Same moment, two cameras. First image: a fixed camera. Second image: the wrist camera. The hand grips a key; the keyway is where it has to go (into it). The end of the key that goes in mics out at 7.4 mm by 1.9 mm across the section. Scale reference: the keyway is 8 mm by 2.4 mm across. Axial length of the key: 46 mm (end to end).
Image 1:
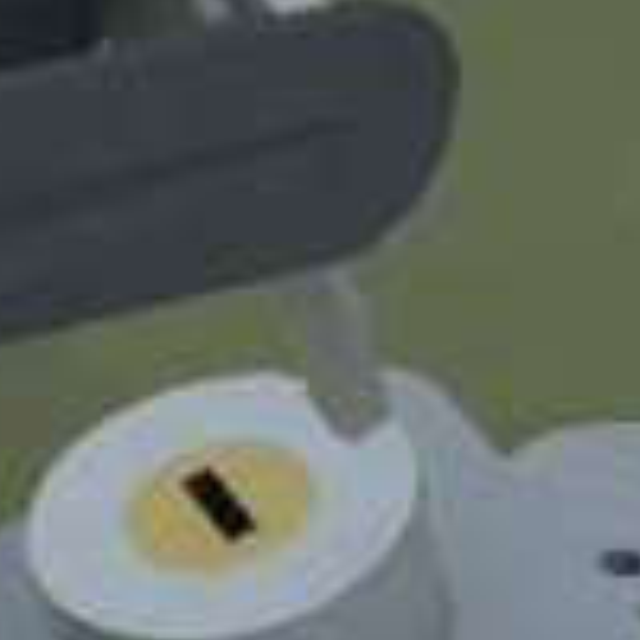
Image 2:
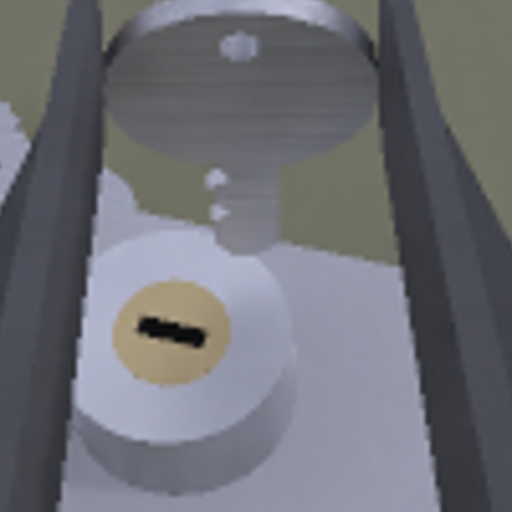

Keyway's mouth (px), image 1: (219, 505)
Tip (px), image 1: (352, 430)
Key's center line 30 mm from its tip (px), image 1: (263, 115)
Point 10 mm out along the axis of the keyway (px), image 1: (187, 400)
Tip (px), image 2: (244, 249)
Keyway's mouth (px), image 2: (171, 332)
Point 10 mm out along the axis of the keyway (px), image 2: (162, 287)
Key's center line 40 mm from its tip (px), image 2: (240, 39)
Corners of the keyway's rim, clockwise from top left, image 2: (141, 315), (208, 330), (202, 349), (134, 333)
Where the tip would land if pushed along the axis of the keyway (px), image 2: (248, 280)
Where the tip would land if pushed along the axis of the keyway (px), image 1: (373, 503)

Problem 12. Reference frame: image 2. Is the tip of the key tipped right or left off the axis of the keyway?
Left

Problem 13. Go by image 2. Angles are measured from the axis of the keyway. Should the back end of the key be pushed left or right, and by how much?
Left, 3°

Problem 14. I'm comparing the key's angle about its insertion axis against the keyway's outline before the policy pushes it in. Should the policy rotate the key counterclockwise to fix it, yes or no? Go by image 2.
No.

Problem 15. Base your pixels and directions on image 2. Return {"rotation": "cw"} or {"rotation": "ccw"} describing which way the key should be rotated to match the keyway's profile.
{"rotation": "cw"}

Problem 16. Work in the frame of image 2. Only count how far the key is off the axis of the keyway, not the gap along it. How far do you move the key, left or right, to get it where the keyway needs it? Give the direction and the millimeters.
9.5 mm left

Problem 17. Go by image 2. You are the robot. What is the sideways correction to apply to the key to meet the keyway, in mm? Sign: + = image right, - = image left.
-9.5 mm

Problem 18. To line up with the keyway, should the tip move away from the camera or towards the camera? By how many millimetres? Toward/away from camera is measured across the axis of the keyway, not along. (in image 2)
Towards, 4.9 mm

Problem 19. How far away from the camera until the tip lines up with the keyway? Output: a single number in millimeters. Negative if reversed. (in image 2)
-4.9

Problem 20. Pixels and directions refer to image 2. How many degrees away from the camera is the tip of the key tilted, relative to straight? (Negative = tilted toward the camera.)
2°

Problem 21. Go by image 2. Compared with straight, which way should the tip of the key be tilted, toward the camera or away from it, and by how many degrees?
Toward the camera, 2°
